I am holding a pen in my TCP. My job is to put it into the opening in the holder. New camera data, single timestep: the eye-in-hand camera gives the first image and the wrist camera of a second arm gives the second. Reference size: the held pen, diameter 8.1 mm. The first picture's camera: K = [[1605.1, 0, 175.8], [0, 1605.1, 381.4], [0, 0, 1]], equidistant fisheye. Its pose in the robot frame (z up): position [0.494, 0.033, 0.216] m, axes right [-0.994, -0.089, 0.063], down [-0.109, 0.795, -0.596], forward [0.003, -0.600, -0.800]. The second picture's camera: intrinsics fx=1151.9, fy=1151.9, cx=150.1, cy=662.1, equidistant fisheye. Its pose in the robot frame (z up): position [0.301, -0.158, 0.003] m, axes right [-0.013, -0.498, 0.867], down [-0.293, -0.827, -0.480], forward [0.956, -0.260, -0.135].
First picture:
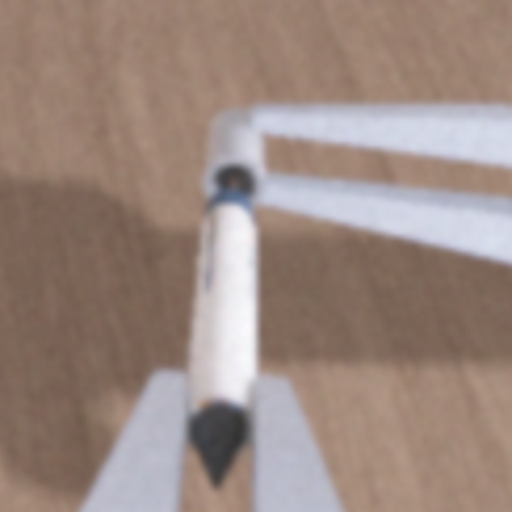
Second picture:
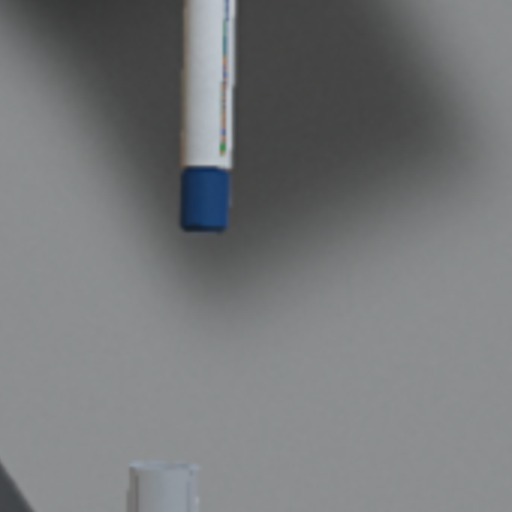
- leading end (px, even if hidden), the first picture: (228, 211)
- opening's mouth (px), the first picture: (233, 184)
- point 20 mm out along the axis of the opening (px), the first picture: (232, 213)
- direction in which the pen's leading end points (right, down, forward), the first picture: [0.04, -0.37, 0.93]
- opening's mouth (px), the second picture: (164, 465)
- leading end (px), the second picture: (203, 233)
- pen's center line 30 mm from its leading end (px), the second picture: (208, 55)
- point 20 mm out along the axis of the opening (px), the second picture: (167, 343)
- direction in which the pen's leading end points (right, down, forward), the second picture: [-0.02, 0.96, 0.29]
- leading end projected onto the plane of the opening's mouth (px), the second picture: (197, 465)
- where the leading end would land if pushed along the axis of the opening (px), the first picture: (231, 156)
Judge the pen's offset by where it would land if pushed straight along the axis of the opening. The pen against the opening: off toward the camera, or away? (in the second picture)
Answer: away
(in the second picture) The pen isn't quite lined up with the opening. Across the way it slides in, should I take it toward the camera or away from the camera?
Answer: toward
